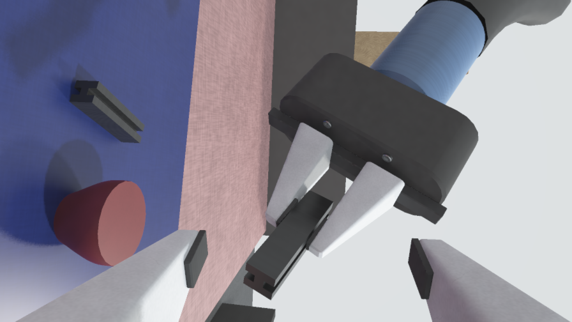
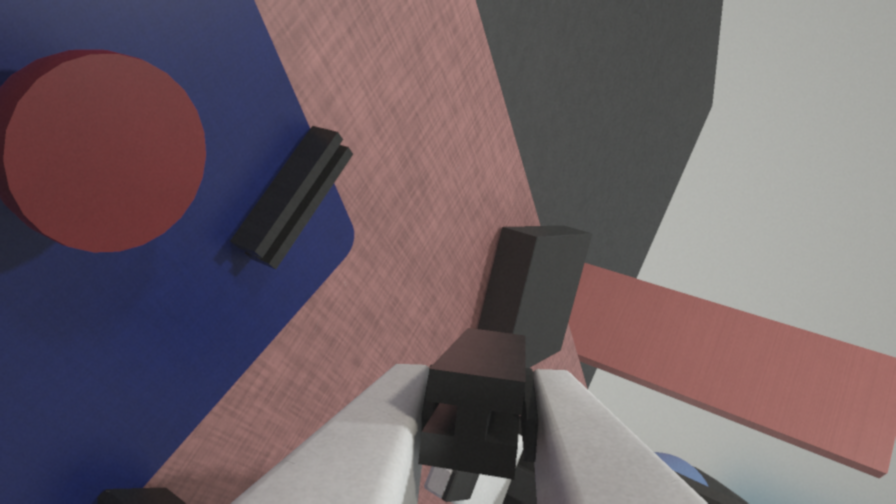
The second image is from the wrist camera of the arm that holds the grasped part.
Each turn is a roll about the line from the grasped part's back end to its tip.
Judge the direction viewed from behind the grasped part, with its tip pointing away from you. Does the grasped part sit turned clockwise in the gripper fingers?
Yes
